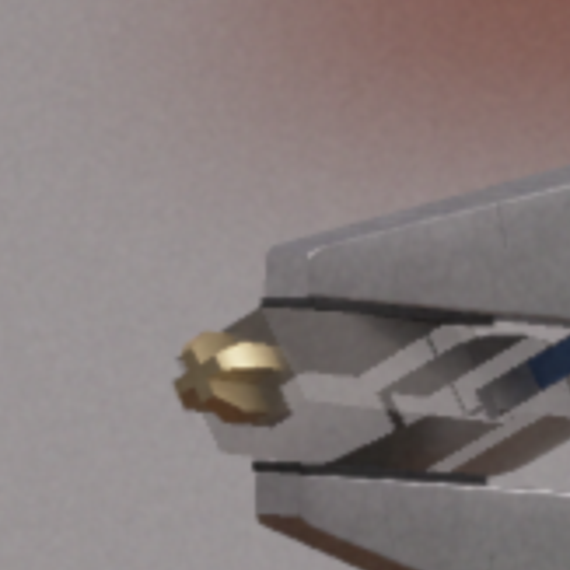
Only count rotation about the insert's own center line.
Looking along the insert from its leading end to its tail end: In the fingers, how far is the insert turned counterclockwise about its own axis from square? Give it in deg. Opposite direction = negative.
31
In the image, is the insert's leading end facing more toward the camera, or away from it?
toward
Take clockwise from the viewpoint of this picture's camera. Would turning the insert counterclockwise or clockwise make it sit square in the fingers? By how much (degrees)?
31 deg clockwise
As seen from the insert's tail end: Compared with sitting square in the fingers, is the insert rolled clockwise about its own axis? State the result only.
yes
